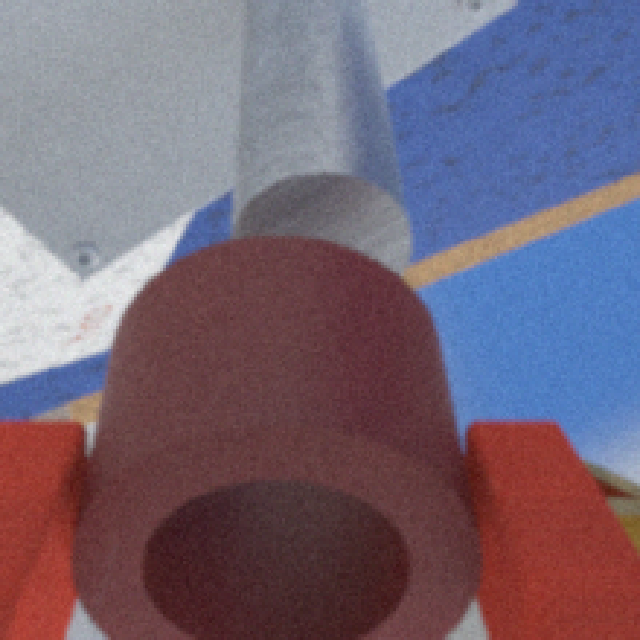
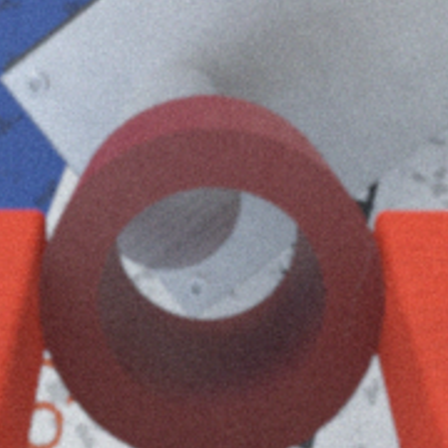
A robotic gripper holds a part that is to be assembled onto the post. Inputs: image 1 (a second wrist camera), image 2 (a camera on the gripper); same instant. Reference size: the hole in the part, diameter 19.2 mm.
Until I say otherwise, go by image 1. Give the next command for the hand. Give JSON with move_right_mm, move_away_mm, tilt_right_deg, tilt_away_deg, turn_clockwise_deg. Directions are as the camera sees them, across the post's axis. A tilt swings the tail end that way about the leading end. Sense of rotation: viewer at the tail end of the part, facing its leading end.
{"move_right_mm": 4.6, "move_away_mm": -0.3, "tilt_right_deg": 0, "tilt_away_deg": 0, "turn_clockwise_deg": 0}
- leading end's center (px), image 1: (276, 364)
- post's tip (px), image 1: (321, 247)
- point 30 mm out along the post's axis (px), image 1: (337, 517)
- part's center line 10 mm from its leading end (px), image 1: (276, 462)
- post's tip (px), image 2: (167, 197)
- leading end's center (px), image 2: (206, 230)
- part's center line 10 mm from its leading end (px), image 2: (209, 263)
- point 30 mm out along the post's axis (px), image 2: (159, 287)
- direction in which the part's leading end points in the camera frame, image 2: [0.00, -0.06, 1.00]
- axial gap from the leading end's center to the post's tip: 14.9 mm
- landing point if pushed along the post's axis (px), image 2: (203, 193)
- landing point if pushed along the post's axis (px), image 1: (276, 250)

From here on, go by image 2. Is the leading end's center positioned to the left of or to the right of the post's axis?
right

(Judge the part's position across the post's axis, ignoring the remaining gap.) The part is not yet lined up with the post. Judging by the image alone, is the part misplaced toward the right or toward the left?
Toward the right
